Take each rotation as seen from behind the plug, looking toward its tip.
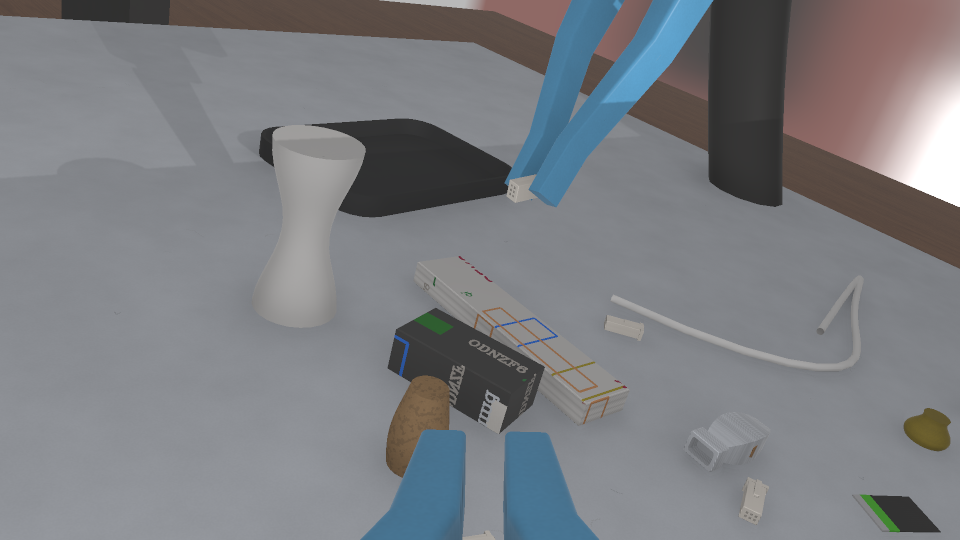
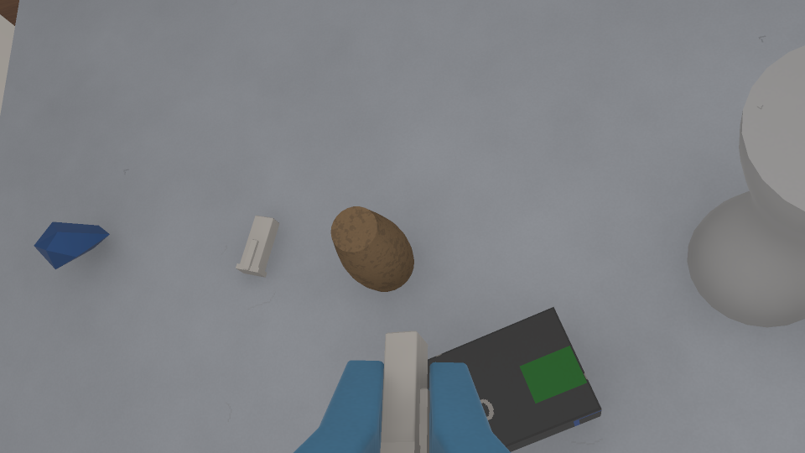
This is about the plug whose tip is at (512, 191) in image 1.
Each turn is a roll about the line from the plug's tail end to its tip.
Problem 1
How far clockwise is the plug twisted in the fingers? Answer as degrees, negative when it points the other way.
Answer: -16.9

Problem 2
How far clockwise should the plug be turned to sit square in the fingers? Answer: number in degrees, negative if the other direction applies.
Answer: +16.9
